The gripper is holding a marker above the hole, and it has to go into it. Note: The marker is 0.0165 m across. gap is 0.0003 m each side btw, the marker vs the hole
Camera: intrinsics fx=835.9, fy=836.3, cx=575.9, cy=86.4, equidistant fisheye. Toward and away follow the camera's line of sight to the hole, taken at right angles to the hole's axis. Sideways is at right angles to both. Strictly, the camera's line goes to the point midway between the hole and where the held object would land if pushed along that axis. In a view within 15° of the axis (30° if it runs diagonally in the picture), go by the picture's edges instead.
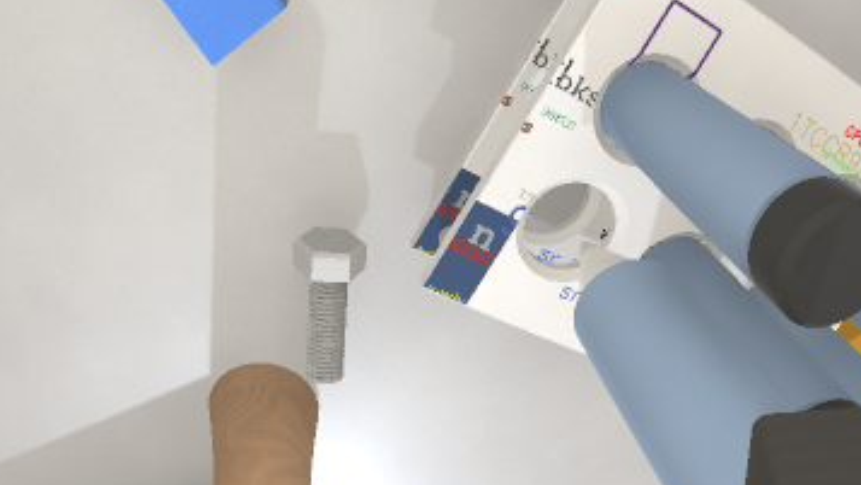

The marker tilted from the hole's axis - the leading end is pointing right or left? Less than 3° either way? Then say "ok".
ok
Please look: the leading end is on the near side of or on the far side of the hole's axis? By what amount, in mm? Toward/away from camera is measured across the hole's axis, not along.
3 mm to the near side
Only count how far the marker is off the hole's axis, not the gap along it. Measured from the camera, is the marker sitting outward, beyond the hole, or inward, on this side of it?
Inward
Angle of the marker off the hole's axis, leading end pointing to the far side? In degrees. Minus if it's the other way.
0
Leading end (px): (584, 245)
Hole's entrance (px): (573, 231)
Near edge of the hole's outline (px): (549, 195)
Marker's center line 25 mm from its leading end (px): (639, 325)
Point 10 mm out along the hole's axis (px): (590, 256)
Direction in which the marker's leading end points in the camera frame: [-0.29, -0.27, 0.92]
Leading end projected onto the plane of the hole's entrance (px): (566, 219)
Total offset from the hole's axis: 3 mm
